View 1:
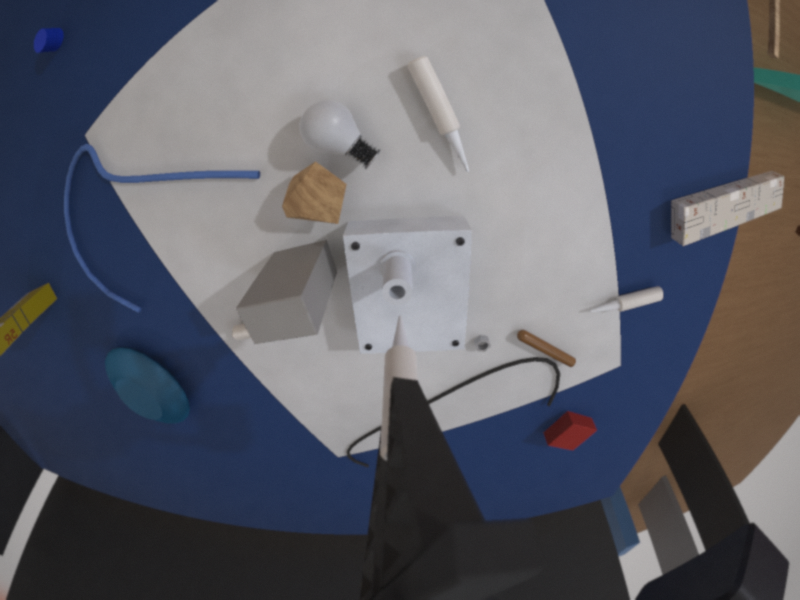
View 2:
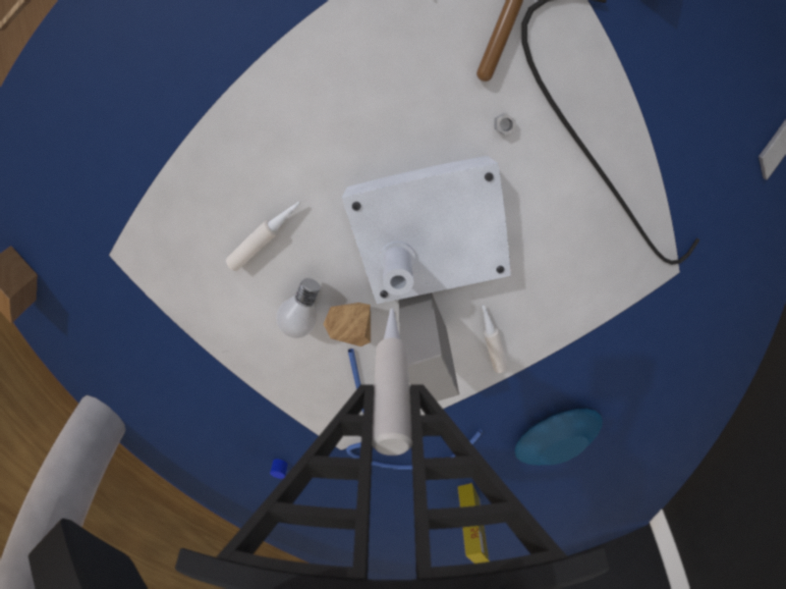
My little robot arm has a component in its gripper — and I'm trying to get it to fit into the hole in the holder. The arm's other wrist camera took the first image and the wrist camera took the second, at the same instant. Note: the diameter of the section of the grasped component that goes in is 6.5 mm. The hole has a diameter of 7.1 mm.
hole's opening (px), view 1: (397, 292)
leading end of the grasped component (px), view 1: (400, 316)
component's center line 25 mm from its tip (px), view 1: (400, 363)
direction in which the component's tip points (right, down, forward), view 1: [0.00, -0.54, 0.84]
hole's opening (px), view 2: (398, 282)
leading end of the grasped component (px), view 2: (392, 309)
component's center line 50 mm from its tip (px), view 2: (392, 418)
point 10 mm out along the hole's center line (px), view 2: (398, 294)
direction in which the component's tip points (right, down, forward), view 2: [0.00, -0.54, 0.84]
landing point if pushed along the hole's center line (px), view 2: (392, 280)
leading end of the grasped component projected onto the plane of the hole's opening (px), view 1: (400, 287)
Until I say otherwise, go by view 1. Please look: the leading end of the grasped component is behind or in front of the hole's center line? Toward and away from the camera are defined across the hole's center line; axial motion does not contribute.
in front
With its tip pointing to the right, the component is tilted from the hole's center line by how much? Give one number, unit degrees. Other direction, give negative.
0
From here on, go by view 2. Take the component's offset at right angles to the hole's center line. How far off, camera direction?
0.7 mm too close to the camera.
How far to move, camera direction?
0.7 mm away from the camera.
